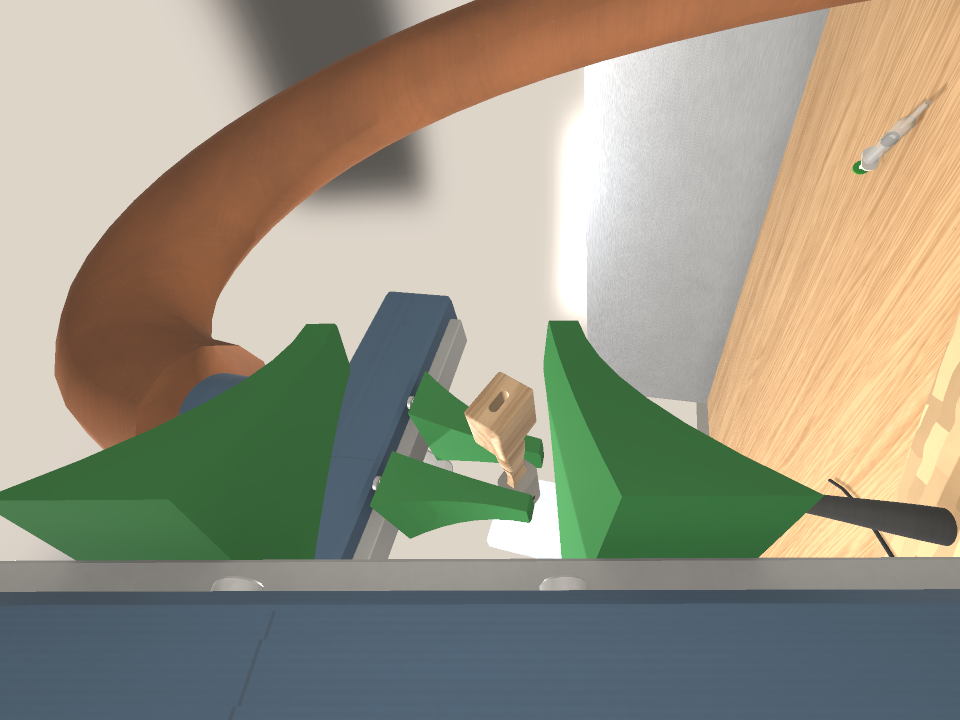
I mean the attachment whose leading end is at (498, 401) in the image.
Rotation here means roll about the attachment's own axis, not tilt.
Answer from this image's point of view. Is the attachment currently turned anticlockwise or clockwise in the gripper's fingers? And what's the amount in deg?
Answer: 23° clockwise
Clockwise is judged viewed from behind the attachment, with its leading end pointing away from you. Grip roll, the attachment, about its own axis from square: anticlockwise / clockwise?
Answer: anticlockwise
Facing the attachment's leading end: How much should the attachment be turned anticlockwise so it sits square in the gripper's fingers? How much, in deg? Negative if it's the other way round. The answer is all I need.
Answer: 23
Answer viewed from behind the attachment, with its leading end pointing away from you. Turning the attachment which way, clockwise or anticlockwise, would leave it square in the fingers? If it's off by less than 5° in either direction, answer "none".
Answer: clockwise
